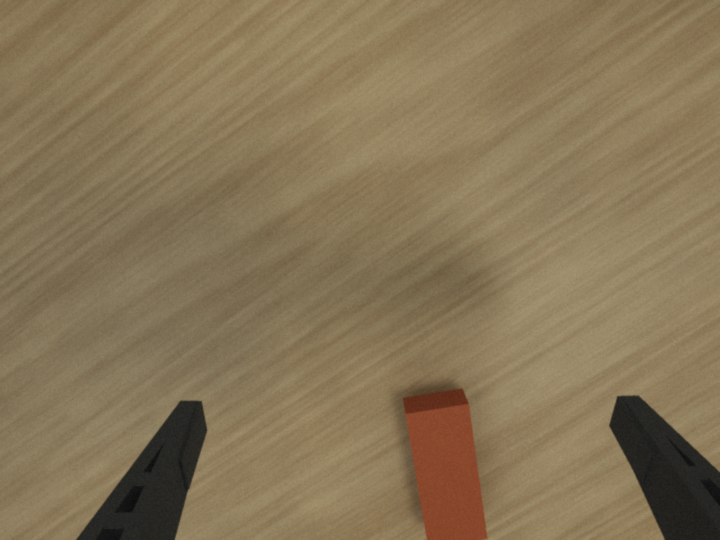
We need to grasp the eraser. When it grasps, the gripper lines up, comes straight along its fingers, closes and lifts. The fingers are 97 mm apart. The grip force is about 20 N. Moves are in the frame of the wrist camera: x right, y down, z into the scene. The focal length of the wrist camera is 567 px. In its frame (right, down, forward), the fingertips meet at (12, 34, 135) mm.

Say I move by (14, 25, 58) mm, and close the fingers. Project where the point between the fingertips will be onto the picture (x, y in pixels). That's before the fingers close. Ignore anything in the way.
(435, 443)

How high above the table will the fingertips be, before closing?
6 mm

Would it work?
Yes.

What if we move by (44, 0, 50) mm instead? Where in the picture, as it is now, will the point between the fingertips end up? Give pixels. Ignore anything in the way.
(529, 374)

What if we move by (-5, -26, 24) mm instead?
(383, 299)

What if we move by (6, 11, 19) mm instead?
(425, 434)

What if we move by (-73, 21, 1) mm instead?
(103, 501)
